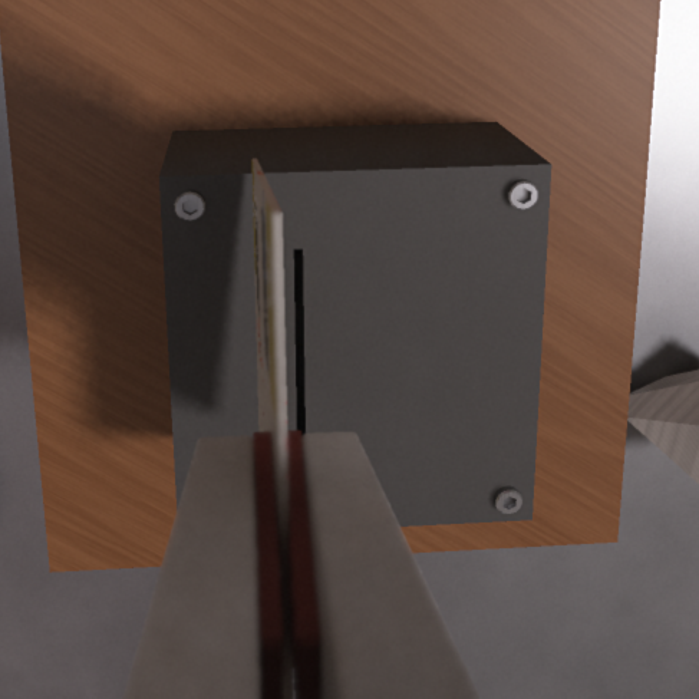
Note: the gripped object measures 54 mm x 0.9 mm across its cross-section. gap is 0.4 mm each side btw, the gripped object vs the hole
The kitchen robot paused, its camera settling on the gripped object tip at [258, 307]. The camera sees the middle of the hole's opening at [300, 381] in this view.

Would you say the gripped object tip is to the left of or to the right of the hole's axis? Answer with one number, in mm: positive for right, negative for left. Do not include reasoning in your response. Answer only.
-6.5
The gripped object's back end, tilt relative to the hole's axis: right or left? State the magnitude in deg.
1° right
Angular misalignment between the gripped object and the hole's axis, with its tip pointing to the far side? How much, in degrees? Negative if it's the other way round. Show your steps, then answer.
Tip at [258, 307]
50 mm back along its center line: [268, 392]
If it were straight, that would be at [267, 466]
The difference has a component of 69.5 px to the near side
At about 7.0 px/mm, that's 69.5 / 7.0 = 9.9 mm
Its back end leans asin(9.9 / 50) = 11° that way, so its tip points to the far side
=> 11
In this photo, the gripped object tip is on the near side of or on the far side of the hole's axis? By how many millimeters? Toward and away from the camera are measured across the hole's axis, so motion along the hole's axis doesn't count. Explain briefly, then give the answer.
Tip at [258, 307], hole at [300, 381]
Gap along the axis ≈ 7.7 mm
Pushed straight in, it lands at [257, 290]
Its miss has a component of 95.1 px to the near side
Scale that way ≈ 4.78 px/mm
Offset = 95.1 / 4.78 = 19.9 mm
=> 19.9 mm to the near side
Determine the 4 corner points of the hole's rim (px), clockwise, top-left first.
[293, 252], [303, 251], [306, 502], [297, 502]
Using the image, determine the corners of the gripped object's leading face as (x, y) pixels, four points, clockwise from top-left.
[252, 166], [257, 166], [264, 446], [259, 446]
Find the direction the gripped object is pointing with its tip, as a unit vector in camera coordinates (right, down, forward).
[-0.06, -0.04, 1.00]
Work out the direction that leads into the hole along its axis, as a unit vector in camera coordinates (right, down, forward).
[-0.06, -0.24, 0.97]
